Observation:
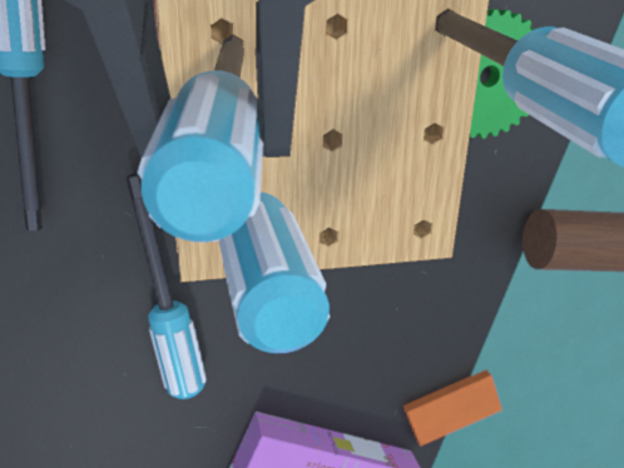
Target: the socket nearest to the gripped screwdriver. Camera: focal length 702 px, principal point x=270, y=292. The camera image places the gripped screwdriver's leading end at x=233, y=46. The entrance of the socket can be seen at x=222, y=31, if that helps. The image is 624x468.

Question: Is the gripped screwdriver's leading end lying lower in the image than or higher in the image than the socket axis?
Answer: lower
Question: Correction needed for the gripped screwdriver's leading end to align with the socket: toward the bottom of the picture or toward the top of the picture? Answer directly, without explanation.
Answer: up
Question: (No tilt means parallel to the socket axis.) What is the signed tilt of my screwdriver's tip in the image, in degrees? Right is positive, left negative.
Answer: 10°
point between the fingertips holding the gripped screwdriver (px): x=216, y=133
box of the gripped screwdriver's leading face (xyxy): [224, 36, 242, 55]
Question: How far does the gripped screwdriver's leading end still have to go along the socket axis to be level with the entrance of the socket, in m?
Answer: Hard to tell from nearly end-on: probably 0.000 to 0.023 m. A side view would settle it.
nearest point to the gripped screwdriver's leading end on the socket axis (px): x=223, y=33
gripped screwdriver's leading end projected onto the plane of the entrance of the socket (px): x=233, y=44
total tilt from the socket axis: 10°
